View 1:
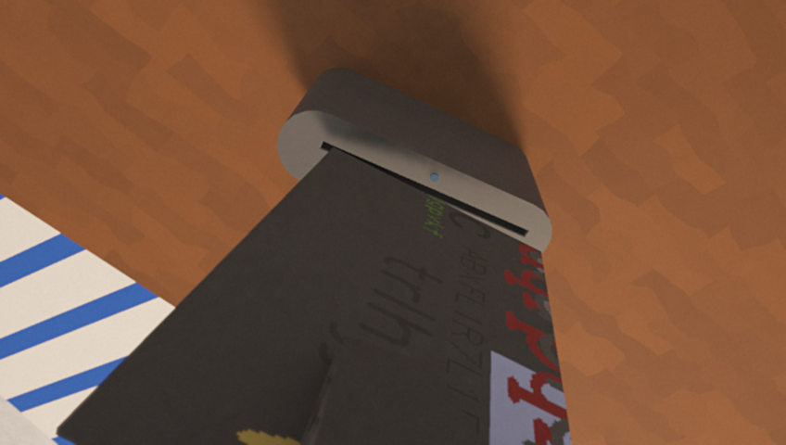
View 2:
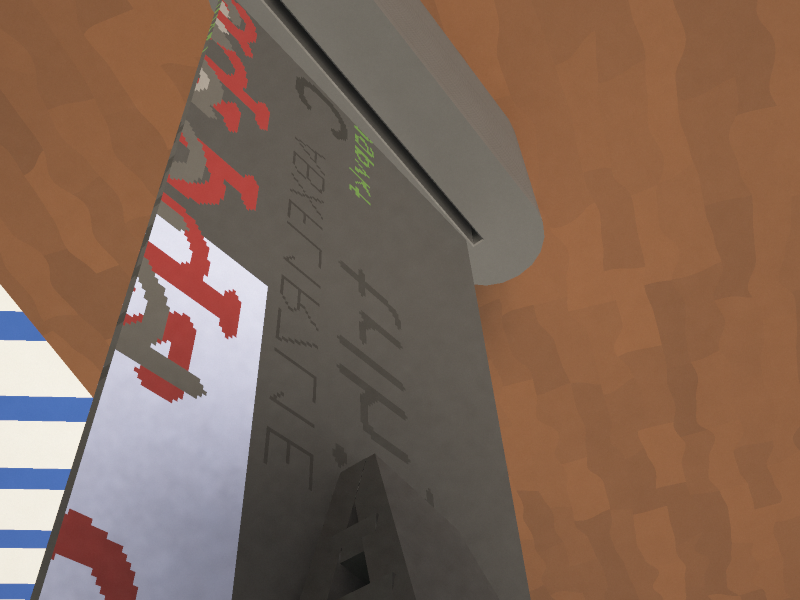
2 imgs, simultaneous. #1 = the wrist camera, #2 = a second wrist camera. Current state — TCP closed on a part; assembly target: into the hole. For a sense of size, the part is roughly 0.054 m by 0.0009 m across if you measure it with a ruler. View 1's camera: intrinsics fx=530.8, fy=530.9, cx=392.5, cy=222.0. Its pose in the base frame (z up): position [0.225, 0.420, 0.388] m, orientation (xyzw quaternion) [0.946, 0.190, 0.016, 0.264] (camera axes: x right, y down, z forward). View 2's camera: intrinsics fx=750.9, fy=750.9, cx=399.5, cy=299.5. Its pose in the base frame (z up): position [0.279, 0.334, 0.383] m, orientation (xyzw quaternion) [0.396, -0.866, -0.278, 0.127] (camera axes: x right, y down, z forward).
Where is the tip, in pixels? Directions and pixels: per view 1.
(437, 200)

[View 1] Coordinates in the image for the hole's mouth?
(427, 190)

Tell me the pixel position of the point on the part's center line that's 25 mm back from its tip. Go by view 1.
(423, 249)

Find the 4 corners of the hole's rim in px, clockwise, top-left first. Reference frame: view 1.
(325, 142), (526, 229), (522, 235), (322, 148)

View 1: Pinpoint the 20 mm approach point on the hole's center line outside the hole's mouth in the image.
(425, 233)

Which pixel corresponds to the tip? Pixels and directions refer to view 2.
(360, 132)

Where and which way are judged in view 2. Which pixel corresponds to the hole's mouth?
(376, 123)

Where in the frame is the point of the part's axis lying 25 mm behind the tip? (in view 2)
(362, 239)

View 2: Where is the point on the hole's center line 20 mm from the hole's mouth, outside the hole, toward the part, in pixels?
(372, 182)

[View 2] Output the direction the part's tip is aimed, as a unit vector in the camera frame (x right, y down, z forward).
[-0.05, -0.69, 0.72]

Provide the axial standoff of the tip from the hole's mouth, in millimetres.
6

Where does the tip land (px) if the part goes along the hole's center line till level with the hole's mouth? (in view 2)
(361, 118)

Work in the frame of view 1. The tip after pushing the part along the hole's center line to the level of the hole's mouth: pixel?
(437, 189)

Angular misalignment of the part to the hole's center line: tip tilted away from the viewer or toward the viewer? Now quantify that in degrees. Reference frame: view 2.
8° toward

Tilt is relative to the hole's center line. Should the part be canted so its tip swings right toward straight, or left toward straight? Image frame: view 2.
Right

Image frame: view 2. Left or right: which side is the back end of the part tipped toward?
Right

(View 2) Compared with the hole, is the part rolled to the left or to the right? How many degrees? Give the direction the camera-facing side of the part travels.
0°

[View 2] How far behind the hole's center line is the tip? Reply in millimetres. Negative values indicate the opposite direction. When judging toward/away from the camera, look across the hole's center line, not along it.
-1

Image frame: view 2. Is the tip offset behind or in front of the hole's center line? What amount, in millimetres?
1 mm in front
